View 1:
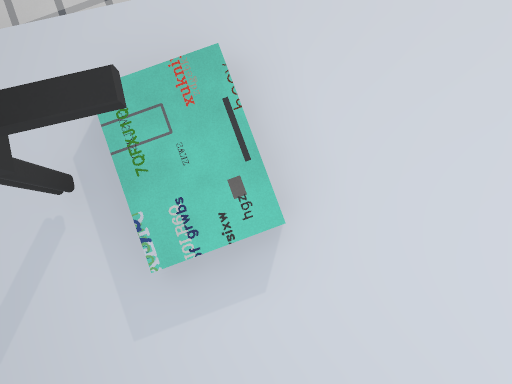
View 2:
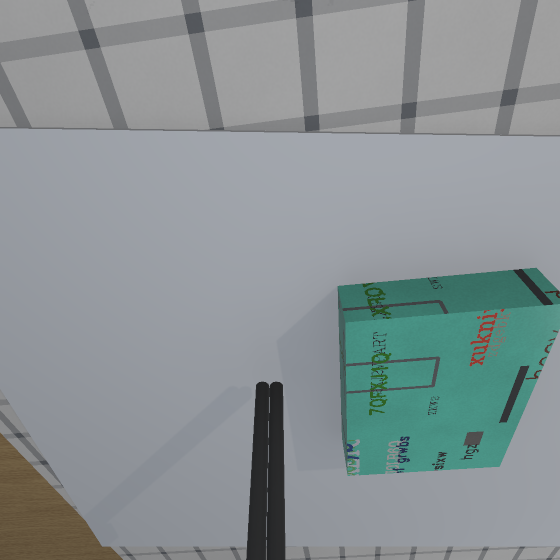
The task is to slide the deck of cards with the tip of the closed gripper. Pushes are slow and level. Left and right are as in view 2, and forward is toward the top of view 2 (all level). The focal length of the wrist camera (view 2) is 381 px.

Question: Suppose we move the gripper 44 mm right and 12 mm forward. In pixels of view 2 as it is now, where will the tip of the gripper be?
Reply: (386, 368)

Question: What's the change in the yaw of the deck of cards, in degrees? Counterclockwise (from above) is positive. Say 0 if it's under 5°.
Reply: -14
